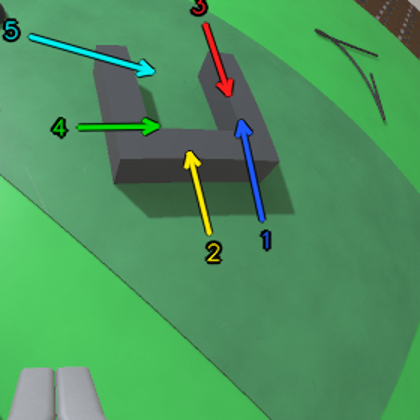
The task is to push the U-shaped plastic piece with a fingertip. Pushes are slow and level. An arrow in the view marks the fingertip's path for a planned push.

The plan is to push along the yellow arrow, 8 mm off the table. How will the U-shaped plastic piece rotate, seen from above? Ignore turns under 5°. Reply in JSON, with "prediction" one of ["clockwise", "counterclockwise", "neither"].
{"prediction": "neither"}
